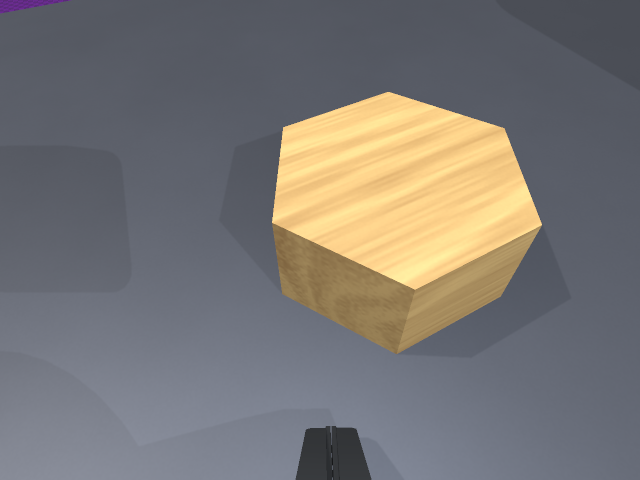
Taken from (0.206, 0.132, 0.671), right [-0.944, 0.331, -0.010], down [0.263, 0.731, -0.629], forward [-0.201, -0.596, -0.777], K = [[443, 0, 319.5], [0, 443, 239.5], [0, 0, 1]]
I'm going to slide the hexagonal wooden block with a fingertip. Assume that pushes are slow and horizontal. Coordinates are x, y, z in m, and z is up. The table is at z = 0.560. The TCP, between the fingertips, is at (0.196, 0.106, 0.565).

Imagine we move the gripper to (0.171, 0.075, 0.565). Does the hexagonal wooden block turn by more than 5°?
No

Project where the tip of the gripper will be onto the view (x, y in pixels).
(376, 295)
